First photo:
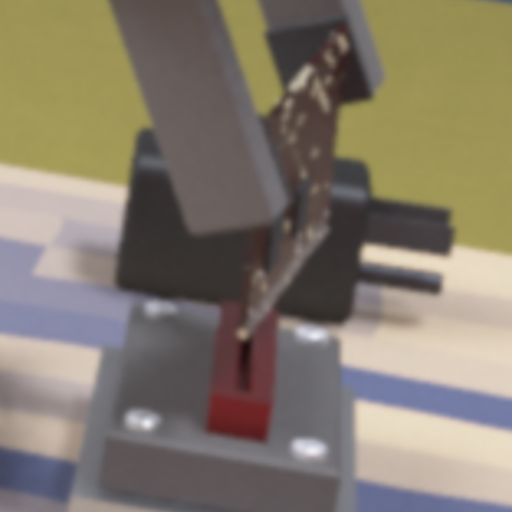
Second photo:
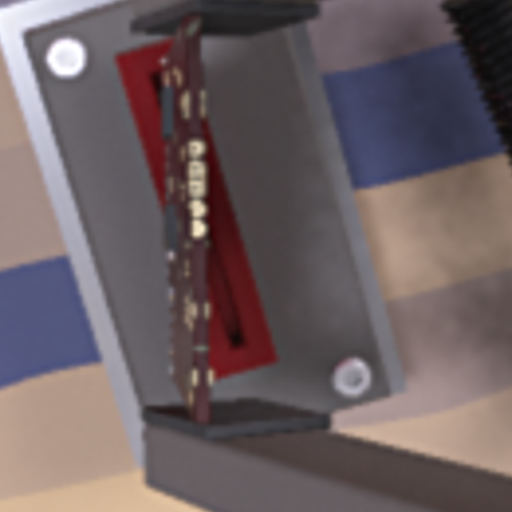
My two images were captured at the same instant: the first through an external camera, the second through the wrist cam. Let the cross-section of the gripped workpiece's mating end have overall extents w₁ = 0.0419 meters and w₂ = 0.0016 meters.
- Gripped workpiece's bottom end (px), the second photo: [172, 219]
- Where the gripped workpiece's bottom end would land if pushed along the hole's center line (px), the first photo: [269, 360]
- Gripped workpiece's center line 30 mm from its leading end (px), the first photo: [300, 124]
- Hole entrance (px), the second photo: [198, 212]
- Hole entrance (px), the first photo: [246, 350]
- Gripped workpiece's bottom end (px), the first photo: [282, 284]
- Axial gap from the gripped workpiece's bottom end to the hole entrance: 13.6 mm
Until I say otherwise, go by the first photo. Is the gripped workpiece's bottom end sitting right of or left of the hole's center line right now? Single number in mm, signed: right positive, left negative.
+4.0
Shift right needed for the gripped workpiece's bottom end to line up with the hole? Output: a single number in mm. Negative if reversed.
-4.0
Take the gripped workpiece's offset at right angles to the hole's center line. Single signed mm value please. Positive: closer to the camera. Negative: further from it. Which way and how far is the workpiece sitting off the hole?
3.0
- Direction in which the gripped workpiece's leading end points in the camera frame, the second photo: [0.04, 0.02, 1.00]
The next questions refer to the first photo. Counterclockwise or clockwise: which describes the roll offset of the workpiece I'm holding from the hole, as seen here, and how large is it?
Clockwise, 16°.
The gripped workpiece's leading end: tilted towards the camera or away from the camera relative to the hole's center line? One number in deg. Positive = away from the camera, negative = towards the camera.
+11
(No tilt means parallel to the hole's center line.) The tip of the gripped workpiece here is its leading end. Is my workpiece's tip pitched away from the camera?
Yes.
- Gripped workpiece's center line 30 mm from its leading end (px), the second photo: [190, 218]
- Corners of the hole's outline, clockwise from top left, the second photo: [150, 75], [163, 71], [244, 344], [232, 348]
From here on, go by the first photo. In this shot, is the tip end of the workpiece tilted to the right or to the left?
It's tilted to the right.
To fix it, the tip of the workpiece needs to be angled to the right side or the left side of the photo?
It needs to be angled to the left side.
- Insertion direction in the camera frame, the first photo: [-0.10, 0.96, 0.27]
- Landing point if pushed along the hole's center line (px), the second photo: [166, 200]
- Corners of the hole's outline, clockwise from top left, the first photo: [244, 311], [255, 313], [249, 392], [237, 390]
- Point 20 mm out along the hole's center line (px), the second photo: [212, 243]
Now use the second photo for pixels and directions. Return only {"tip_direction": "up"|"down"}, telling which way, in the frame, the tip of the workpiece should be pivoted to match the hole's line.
{"tip_direction": "up"}
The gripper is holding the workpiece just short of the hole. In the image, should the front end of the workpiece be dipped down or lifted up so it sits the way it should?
up
